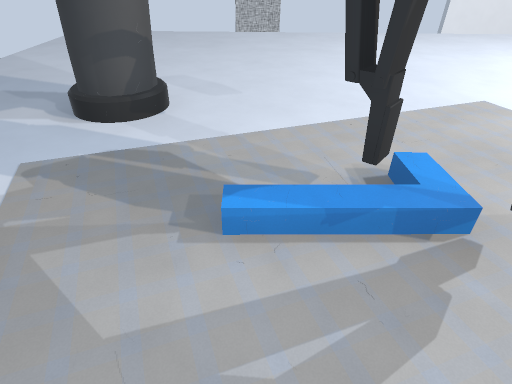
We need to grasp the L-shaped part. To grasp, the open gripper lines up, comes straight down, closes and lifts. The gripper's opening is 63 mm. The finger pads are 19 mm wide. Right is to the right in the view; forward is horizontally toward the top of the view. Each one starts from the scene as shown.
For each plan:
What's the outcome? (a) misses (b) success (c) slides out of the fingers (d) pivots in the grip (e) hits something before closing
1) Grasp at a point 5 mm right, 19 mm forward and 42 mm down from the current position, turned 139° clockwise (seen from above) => e
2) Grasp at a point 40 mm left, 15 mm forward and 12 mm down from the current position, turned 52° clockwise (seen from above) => e
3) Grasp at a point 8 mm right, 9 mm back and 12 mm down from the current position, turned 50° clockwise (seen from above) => e
